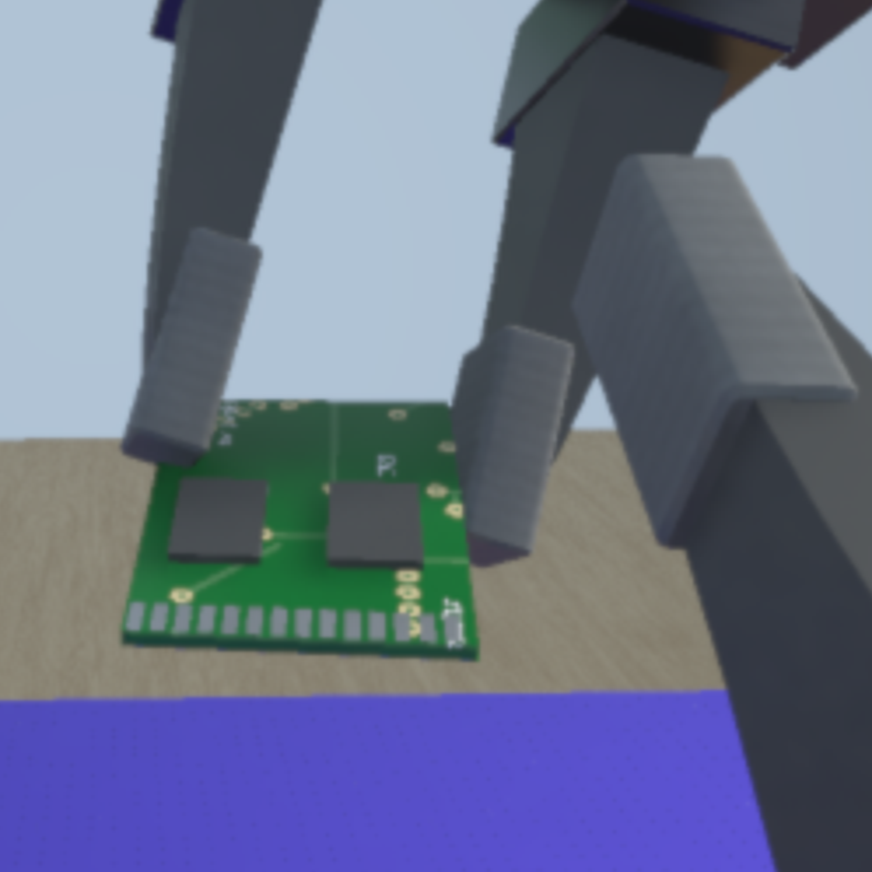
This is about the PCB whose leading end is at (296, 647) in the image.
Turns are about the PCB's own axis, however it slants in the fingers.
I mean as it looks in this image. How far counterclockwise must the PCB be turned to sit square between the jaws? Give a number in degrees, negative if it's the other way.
-20
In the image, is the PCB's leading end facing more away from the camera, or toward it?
toward
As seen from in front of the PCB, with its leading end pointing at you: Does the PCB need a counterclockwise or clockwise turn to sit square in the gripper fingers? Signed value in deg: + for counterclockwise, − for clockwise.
-20
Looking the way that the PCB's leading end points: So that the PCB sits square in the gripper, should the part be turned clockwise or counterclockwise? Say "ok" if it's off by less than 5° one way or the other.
counterclockwise
